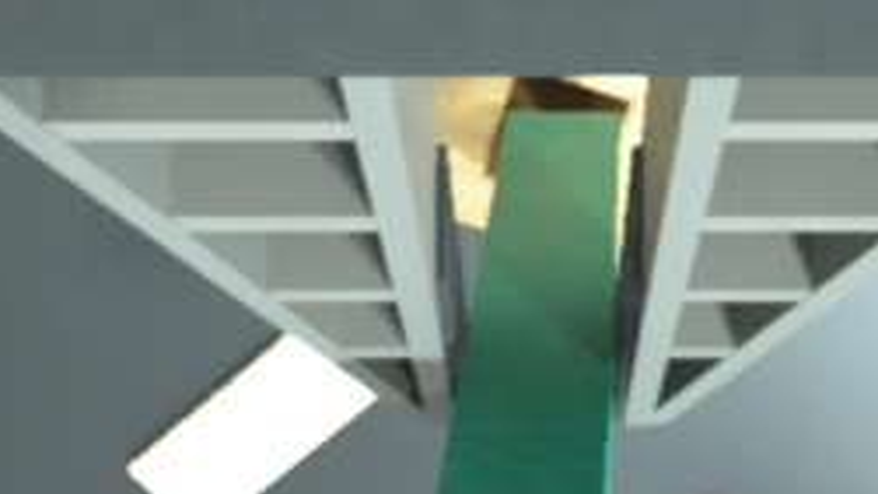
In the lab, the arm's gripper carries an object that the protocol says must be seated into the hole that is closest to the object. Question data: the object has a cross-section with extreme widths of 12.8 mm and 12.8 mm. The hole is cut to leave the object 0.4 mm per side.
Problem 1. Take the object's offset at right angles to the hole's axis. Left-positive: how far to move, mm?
1.0 mm

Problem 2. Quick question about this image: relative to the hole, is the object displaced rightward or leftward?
It's displaced rightward.

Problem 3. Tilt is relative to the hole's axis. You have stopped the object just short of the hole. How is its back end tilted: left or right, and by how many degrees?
Left, 2°

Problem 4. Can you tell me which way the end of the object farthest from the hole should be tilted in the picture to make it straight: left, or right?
Right

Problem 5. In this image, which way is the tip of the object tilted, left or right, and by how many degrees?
Right, 2 degrees

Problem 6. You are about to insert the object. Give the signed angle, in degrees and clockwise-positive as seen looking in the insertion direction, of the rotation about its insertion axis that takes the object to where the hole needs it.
+18°
